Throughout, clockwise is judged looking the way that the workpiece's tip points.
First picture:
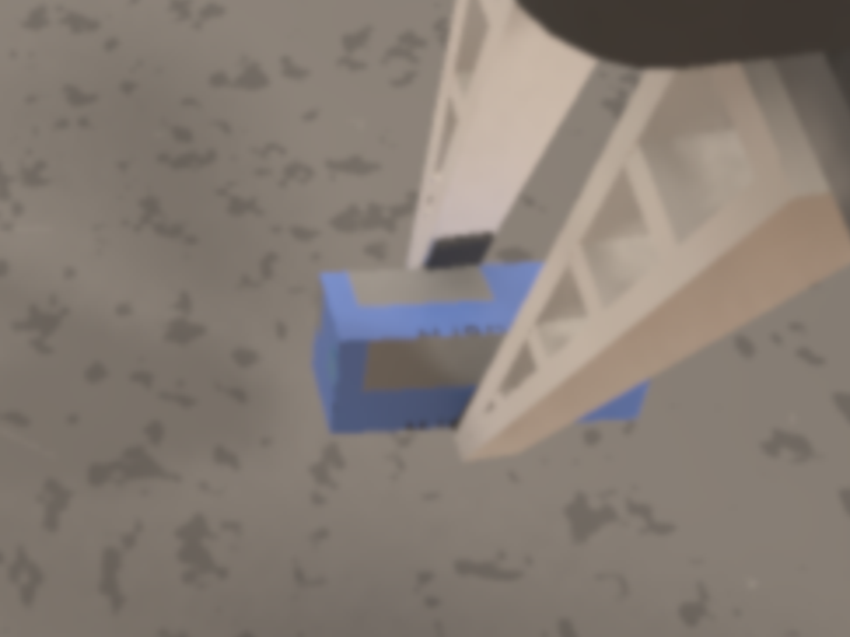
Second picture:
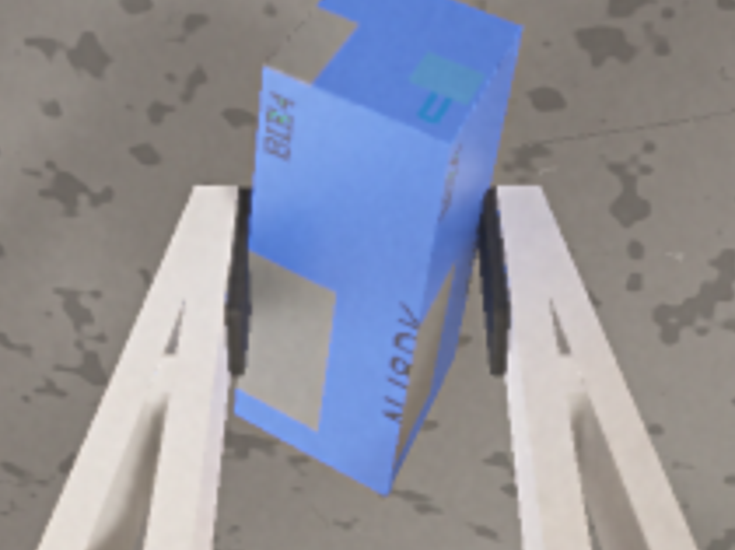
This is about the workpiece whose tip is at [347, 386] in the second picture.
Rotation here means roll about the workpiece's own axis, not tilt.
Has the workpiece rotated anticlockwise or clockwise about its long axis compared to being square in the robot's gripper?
Clockwise
